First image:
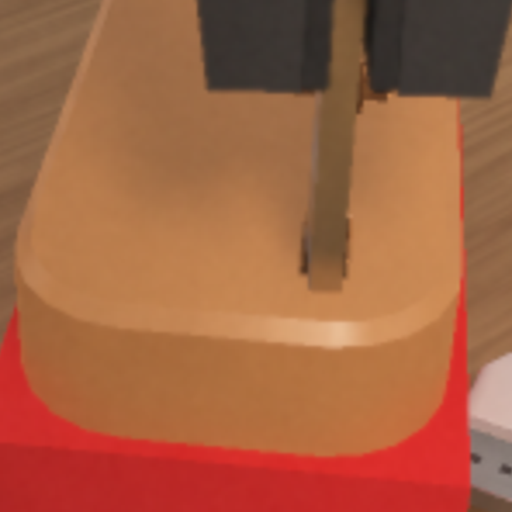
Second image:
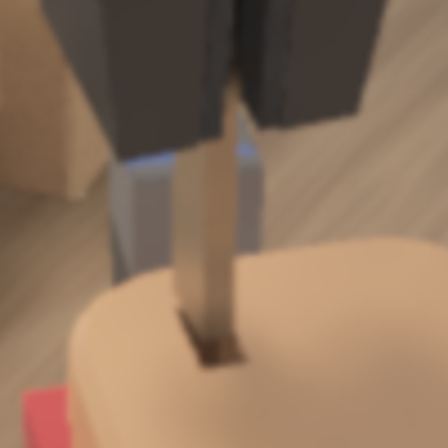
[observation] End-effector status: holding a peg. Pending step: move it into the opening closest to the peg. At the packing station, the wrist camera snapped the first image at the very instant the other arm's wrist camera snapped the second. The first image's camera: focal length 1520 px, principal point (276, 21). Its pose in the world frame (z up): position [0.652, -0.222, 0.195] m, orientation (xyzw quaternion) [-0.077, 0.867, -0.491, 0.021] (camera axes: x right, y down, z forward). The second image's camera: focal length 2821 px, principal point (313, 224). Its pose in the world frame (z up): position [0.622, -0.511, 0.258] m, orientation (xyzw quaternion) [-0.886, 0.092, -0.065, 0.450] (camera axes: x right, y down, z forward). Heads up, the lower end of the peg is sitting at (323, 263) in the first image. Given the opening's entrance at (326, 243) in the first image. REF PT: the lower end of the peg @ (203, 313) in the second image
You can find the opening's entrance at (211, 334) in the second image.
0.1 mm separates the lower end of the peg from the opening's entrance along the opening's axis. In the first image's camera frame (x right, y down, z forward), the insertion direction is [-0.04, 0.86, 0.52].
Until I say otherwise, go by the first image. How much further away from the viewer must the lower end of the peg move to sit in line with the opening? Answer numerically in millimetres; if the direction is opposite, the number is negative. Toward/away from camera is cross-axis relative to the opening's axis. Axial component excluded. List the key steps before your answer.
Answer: The first image: tip at (323, 263), opening at (326, 243)
The second image: tip at (203, 313), opening at (211, 334)
Let g be the gap along the axis, d the offset away from the first image's camera, and s the offset to the right in the first image
s ≈ -0.1 mm
In the first image it looks -1.7 mm out along the axis: 0.77 g + 0.63 d = -1.7
In the second image it looks 1.8 mm out along the axis: 0.79 g - 0.59 d - 0.17 s = 1.8
Solving: g = 0.1 mm, d = -2.9 mm
So: 2.9

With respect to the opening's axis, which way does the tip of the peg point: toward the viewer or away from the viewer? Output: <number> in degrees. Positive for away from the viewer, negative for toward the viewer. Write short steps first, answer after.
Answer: Tip at (323, 263)
20 mm back along its center line: (337, 68)
If it were straight, that would be at (337, 68)
The difference has a component of 0.0 px away from the viewer
At about 6.8 px/mm, that's 0.0 / 6.8 = 0.0 mm
Its top leans asin(0.0 / 20) = 0° that way
So: 0
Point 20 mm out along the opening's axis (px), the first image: (340, 51)
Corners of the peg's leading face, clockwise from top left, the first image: (306, 235), (338, 236), (341, 292), (308, 291)
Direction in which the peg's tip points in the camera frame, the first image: [-0.04, 0.86, 0.52]
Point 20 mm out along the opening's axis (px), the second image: (213, 139)
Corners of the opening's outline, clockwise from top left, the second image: (176, 308), (220, 301), (246, 361), (201, 368)
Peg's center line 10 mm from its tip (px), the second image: (204, 218)
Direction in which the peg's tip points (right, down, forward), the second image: [-0.03, 0.81, 0.59]
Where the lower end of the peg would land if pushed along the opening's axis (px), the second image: (203, 314)
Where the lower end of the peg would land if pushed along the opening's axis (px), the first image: (323, 264)

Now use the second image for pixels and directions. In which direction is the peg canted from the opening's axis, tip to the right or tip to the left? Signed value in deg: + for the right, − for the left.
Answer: 0
